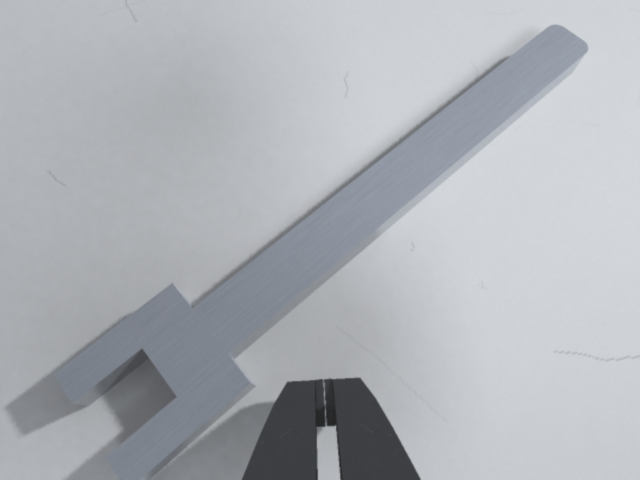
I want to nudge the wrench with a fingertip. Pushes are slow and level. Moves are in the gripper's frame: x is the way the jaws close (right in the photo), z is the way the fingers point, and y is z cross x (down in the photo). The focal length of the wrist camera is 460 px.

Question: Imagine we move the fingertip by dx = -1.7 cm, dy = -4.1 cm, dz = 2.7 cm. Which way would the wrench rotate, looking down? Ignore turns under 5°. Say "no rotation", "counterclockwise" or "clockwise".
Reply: clockwise
